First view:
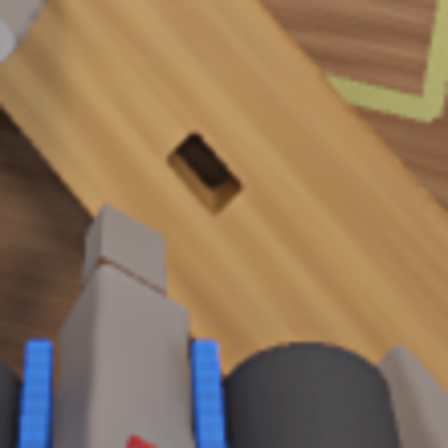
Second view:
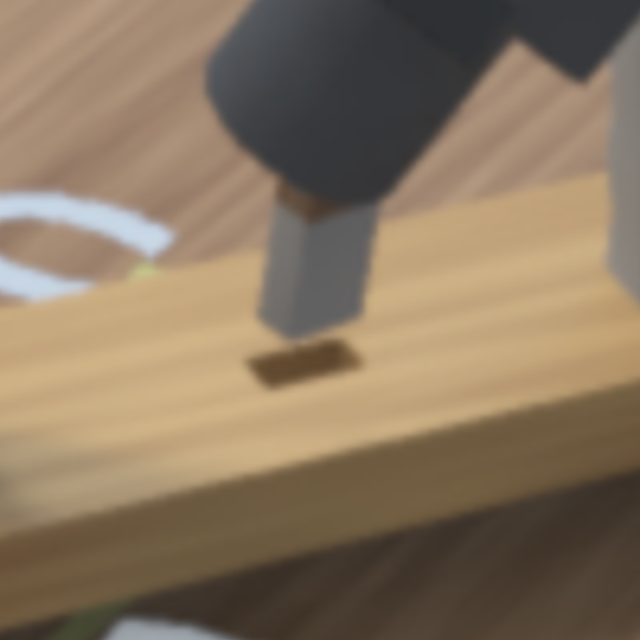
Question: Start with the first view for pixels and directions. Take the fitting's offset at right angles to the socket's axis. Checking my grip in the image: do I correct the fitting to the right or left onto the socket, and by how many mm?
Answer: Right, 7.9 mm
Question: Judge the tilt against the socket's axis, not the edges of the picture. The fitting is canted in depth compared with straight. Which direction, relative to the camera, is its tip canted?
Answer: Toward the camera
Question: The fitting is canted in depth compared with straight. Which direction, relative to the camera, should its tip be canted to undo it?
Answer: Away from the camera
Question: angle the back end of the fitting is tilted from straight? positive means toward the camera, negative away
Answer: -8.2°
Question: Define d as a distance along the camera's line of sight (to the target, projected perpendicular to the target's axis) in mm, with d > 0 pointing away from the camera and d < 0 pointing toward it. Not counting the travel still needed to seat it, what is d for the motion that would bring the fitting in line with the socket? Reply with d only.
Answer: -3.4
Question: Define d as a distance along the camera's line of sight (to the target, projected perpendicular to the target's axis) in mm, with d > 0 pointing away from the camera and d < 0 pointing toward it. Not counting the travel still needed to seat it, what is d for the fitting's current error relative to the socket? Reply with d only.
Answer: 3.4
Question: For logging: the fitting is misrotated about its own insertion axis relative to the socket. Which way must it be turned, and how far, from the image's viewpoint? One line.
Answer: clockwise 18.2 degrees
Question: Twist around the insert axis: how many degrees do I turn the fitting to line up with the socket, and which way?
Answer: 18.2°, clockwise
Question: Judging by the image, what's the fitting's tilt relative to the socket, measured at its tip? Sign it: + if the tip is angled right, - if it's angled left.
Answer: -2.2°
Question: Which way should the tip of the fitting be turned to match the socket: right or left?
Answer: Right
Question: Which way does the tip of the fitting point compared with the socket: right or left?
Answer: Left
